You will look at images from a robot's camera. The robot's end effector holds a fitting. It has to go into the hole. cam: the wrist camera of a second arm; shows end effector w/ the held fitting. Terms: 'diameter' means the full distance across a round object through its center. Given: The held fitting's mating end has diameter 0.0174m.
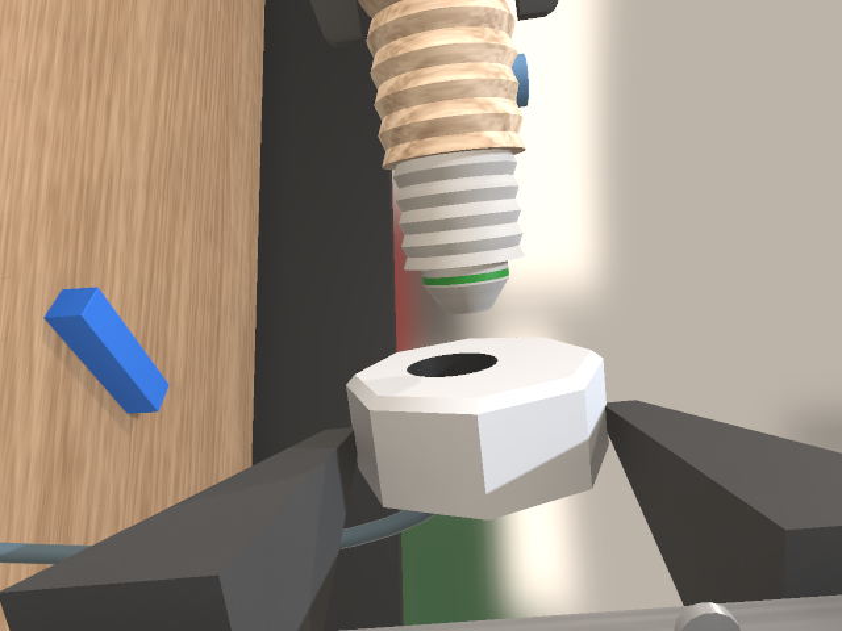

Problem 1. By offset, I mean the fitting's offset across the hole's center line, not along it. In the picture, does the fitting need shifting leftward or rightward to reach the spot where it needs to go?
It needs shifting leftward.
